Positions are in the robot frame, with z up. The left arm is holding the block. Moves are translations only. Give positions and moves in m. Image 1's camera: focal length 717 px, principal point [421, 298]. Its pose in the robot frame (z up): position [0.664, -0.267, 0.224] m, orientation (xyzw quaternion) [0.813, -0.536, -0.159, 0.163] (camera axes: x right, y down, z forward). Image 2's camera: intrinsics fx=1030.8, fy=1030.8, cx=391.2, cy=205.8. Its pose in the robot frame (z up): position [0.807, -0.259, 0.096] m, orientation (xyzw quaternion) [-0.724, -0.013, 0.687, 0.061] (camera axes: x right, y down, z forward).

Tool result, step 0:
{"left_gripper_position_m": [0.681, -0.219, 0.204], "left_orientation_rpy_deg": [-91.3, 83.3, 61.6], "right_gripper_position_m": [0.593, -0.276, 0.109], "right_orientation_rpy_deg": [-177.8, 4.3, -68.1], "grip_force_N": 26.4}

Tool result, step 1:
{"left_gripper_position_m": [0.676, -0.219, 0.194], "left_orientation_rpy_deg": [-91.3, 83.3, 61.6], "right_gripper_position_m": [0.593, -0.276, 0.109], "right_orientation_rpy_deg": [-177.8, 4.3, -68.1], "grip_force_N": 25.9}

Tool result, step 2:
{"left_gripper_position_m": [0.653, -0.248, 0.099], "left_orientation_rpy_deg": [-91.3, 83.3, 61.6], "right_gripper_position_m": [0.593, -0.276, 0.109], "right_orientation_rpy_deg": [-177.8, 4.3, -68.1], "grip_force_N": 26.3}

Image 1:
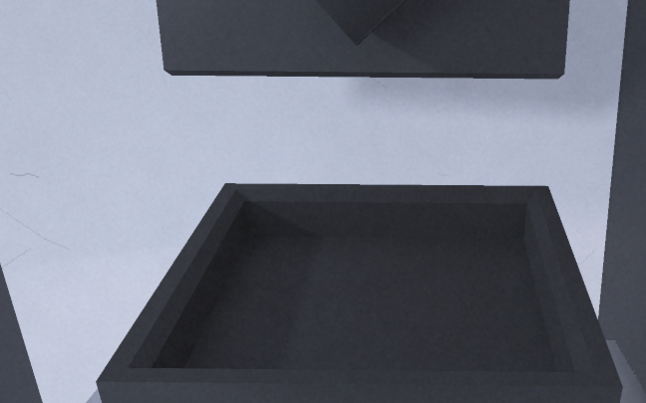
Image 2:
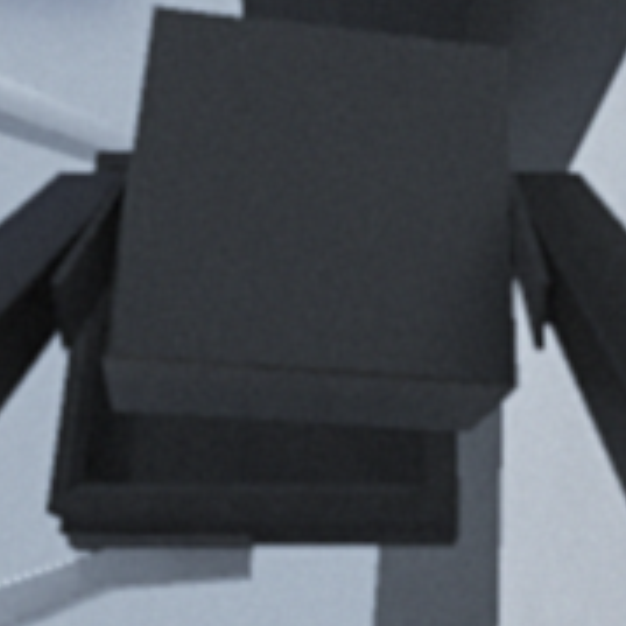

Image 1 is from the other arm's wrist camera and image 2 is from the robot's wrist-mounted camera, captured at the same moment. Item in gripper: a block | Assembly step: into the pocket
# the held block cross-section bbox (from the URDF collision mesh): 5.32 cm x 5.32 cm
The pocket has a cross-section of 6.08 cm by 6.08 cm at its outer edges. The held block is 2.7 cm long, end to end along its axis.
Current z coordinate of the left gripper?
0.099

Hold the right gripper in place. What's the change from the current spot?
[0.000, 0.000, 0.000]

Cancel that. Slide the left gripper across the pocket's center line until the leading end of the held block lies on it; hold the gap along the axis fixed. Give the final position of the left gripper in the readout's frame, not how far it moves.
[0.652, -0.248, 0.110]

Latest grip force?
26.3 N
